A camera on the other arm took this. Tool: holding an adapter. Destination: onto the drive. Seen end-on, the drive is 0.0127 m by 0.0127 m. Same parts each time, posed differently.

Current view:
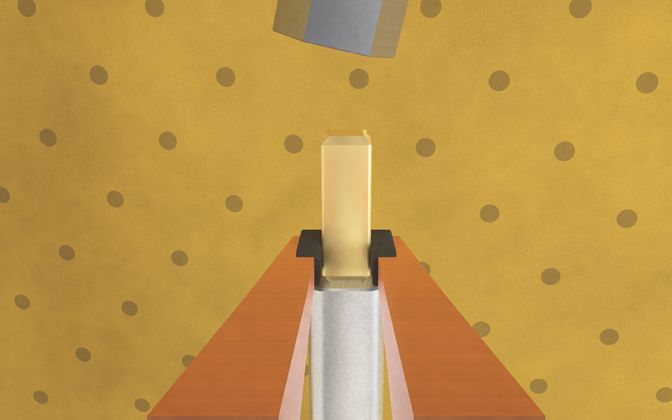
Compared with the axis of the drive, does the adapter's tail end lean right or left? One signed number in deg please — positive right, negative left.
13

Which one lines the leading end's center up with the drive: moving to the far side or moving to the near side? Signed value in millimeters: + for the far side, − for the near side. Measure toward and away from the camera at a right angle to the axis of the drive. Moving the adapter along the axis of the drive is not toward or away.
4.3

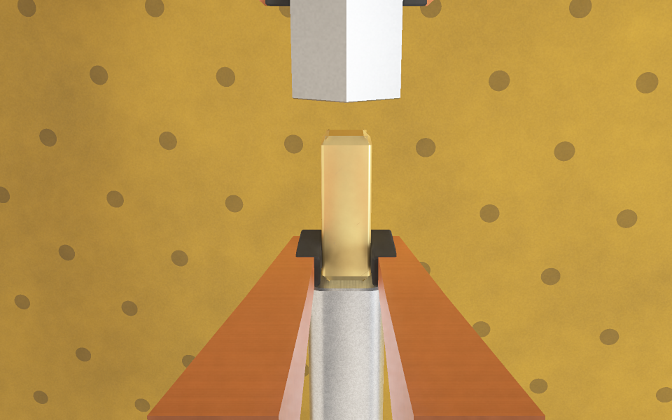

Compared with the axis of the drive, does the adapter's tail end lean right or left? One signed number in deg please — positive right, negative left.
0

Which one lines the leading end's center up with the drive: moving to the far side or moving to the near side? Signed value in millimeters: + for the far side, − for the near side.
0.0

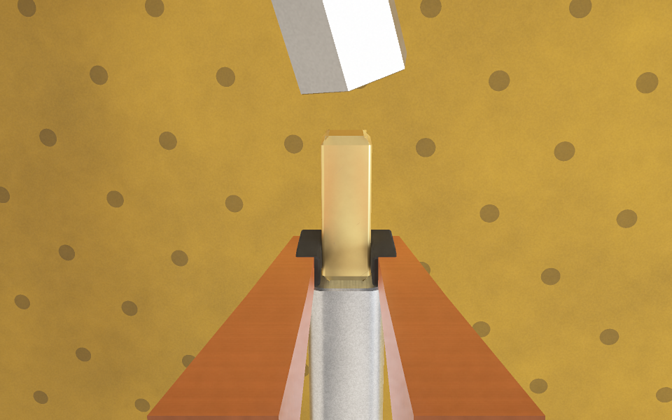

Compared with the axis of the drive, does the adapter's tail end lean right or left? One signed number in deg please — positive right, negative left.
-16

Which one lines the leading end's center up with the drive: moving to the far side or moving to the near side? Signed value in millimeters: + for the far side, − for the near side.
-0.7

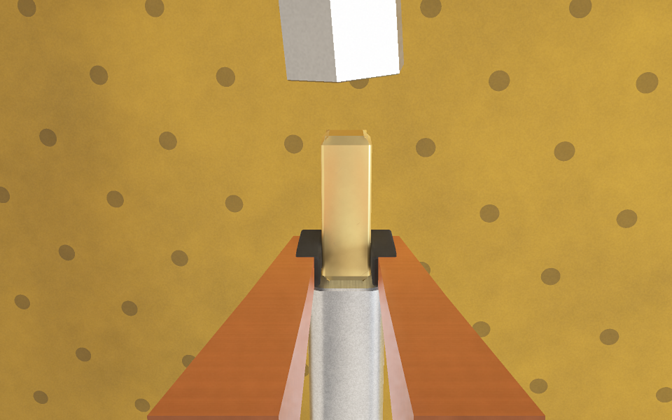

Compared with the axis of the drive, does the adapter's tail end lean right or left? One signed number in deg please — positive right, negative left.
-5

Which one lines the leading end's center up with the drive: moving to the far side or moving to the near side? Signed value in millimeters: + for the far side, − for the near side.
6.9
